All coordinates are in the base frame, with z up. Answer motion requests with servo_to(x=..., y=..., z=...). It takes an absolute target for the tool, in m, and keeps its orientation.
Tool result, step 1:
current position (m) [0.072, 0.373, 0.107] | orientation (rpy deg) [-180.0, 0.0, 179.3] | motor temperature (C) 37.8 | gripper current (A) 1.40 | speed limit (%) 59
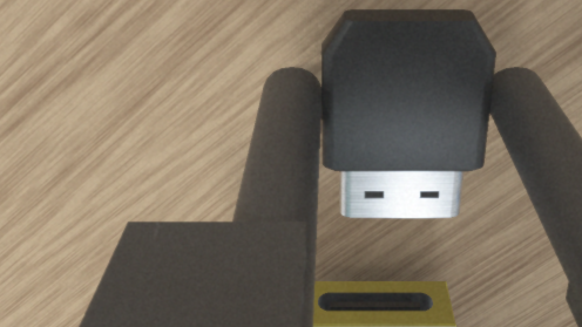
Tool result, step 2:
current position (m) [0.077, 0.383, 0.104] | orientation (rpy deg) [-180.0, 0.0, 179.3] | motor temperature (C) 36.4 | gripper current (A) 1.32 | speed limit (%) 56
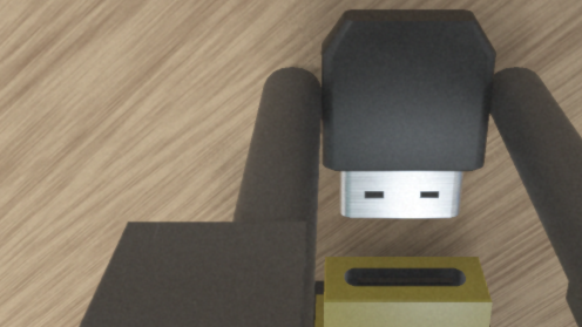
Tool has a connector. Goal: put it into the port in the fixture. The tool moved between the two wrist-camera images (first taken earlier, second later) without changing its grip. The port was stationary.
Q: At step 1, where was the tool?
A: [0.072, 0.373, 0.107]

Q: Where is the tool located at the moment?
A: [0.077, 0.383, 0.104]
